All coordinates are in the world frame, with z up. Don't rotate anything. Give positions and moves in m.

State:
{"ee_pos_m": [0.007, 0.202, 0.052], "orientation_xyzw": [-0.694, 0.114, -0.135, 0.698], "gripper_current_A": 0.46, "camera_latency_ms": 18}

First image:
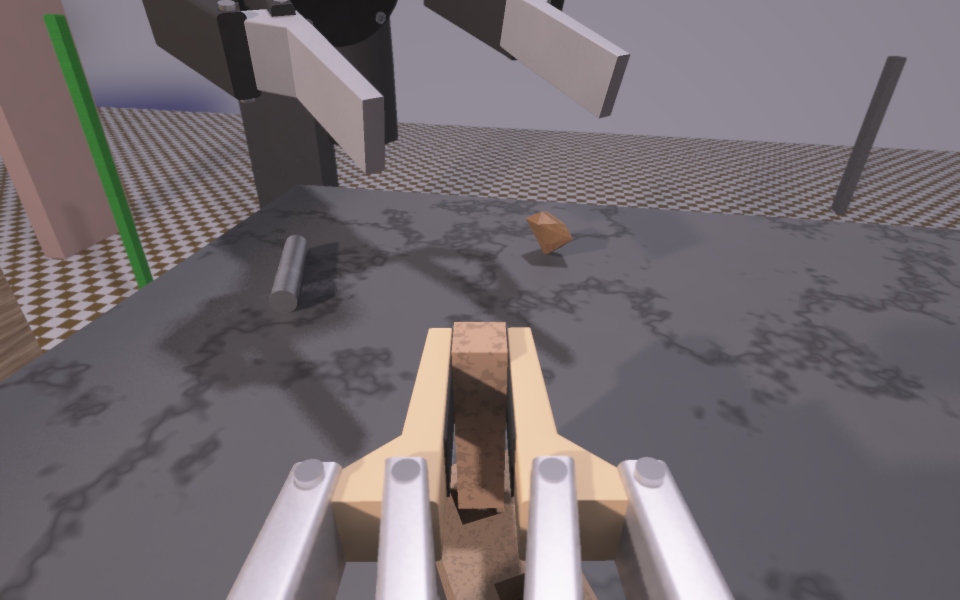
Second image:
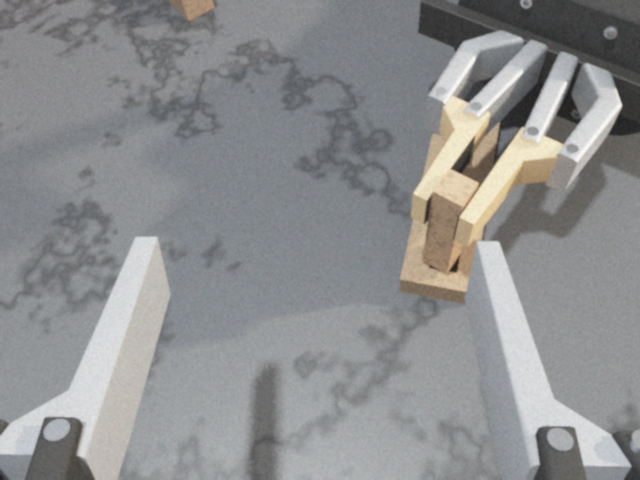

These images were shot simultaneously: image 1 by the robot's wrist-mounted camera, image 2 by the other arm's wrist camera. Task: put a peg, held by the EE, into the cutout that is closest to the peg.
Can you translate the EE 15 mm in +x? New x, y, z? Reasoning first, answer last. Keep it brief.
Now at [0.007, 0.202, 0.052]
Move by [0.015, 0.000, 0.000]
x: 0.007 + 0.015 = 0.022
y: 0.202 + 0.000 = 0.202
z: 0.052 + 0.000 = 0.052
Final answer: [0.022, 0.202, 0.052]

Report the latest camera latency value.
18 ms
